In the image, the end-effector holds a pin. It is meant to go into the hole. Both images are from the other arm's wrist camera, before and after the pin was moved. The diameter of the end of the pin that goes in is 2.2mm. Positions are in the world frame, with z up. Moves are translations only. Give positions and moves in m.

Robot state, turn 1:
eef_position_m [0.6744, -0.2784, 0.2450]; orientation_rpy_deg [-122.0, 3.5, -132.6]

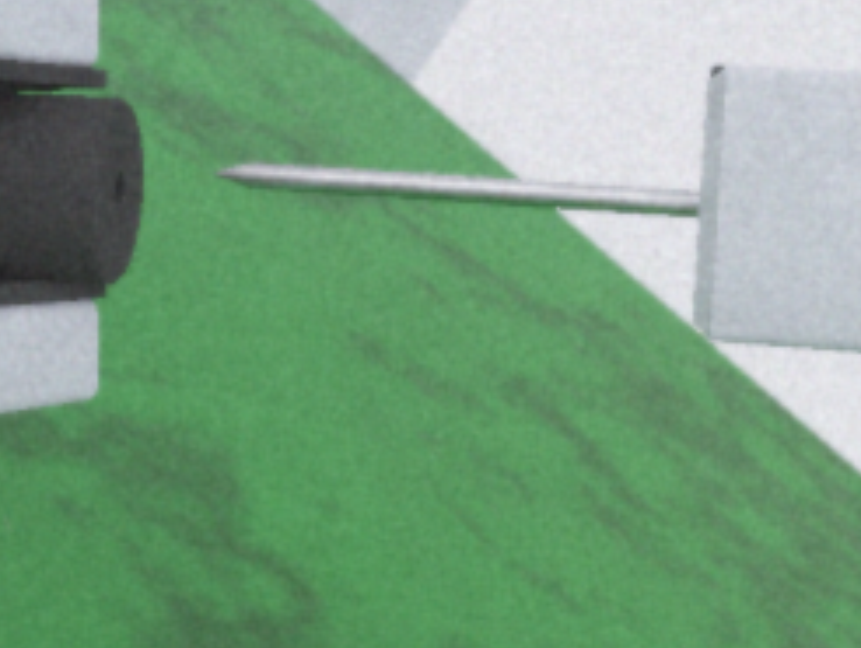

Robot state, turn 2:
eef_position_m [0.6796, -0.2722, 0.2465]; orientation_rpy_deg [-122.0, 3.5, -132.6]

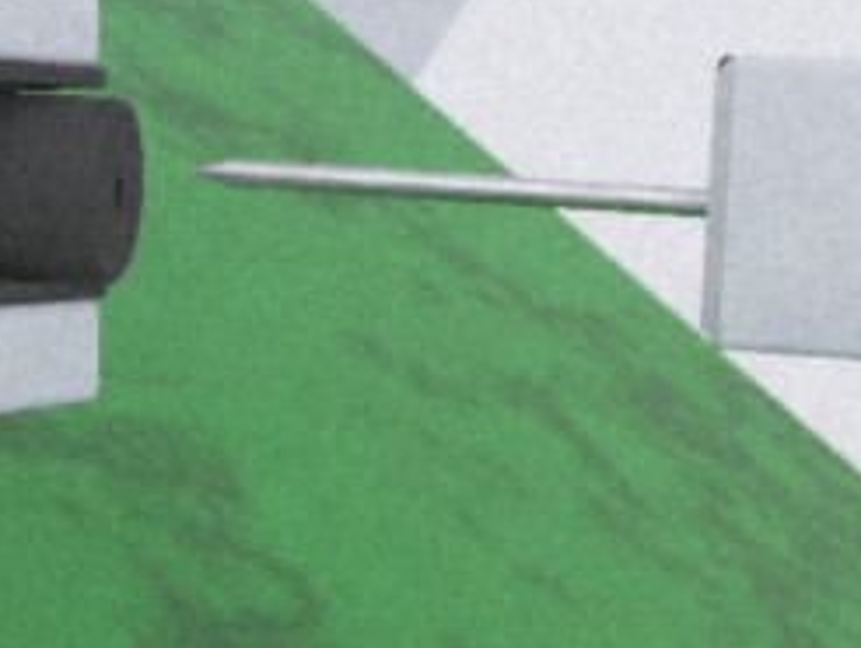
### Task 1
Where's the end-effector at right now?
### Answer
[0.6796, -0.2722, 0.2465]
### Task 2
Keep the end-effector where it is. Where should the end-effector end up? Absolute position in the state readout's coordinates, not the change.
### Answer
[0.6796, -0.2722, 0.2465]
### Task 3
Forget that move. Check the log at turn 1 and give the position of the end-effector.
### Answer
[0.6744, -0.2784, 0.2450]
